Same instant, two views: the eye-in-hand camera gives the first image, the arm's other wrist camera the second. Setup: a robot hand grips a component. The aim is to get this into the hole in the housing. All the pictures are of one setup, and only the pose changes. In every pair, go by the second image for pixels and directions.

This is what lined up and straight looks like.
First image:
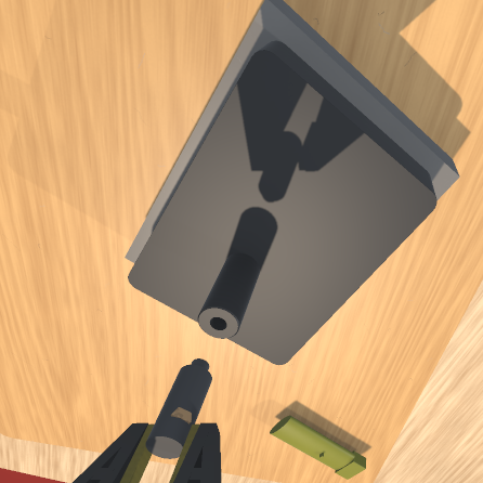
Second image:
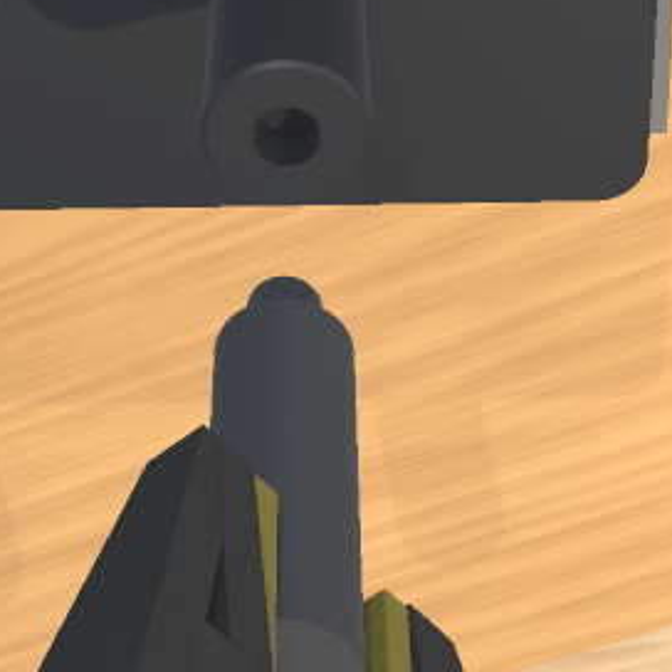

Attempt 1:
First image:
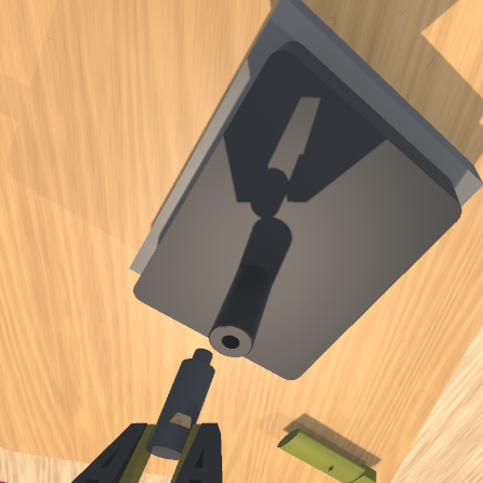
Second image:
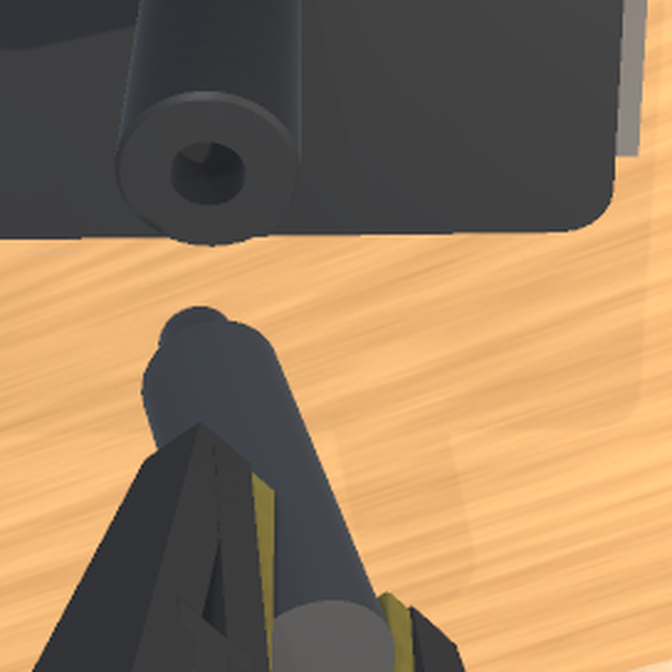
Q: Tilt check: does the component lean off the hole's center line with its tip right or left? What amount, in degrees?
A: 15° left

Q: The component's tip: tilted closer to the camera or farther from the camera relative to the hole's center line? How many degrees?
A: 7° farther
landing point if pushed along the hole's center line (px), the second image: (202, 242)

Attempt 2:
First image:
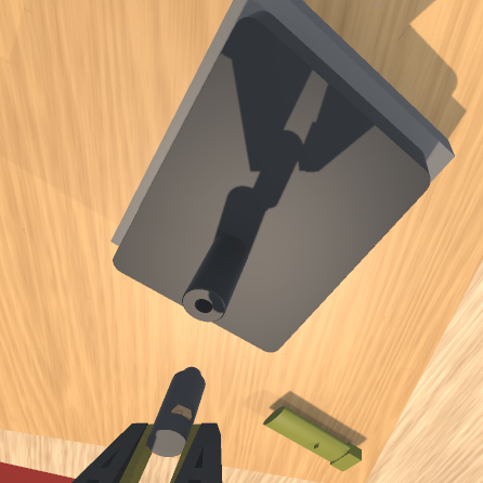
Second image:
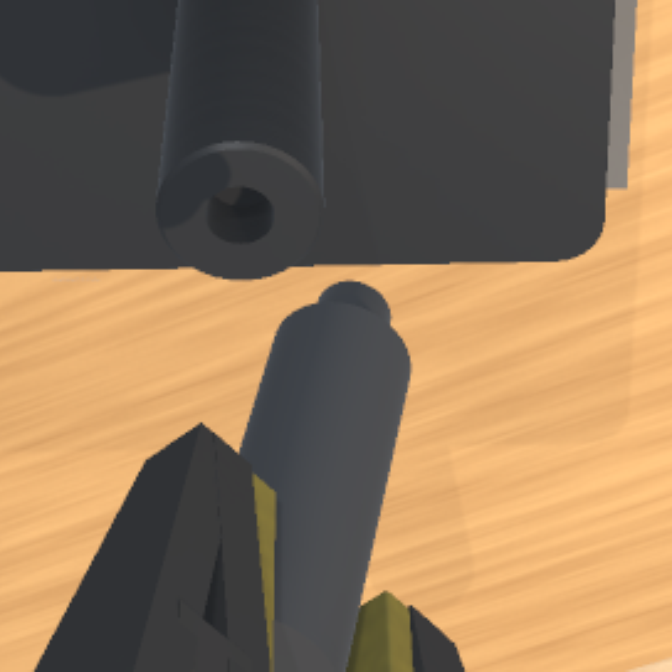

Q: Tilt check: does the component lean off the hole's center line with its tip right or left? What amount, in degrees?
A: 12° right

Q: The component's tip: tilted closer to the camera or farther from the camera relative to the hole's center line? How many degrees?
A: 0°

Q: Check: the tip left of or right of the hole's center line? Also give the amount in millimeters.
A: 7.9 mm right
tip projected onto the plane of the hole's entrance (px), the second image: (345, 143)

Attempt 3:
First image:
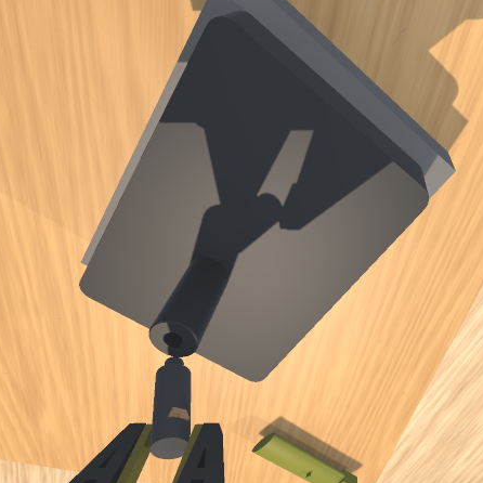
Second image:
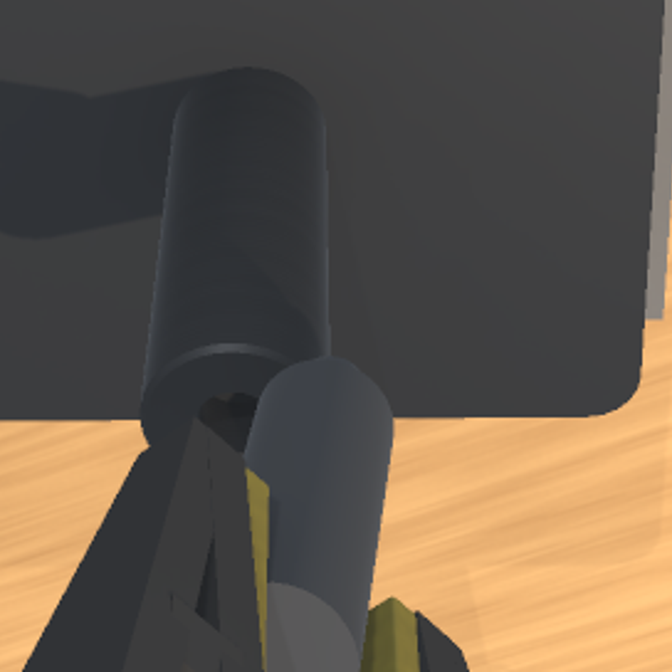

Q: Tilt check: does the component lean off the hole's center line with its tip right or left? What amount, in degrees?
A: 7° right

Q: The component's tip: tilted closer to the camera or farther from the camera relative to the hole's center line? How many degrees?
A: 15° farther

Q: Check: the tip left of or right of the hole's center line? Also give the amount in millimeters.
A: 6.4 mm right
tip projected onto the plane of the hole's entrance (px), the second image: (332, 380)
